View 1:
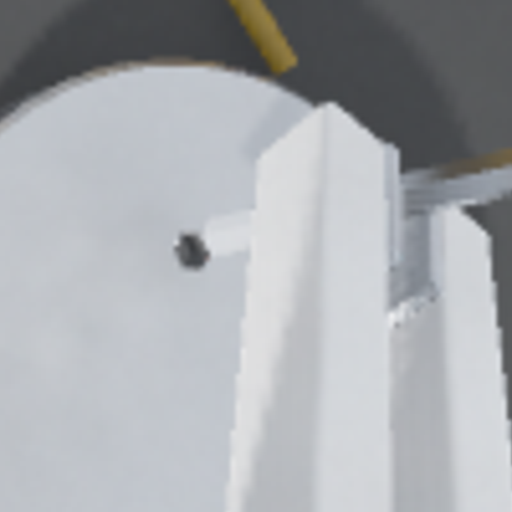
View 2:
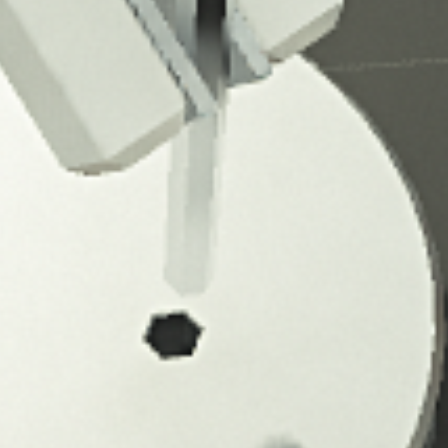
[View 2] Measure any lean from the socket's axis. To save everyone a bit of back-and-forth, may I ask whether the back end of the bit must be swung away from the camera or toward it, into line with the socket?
Away

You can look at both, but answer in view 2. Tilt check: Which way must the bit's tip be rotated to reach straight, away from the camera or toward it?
The tip must be rotated 2° toward the camera.

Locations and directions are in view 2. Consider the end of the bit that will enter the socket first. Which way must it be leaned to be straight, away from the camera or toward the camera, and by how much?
Toward the camera, 2°

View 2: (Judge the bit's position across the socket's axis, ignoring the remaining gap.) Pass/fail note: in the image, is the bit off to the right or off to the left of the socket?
Off to the right

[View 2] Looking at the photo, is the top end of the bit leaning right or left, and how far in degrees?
Right, 2°

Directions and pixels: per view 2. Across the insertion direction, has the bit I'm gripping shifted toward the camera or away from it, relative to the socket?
It has shifted away from the camera.
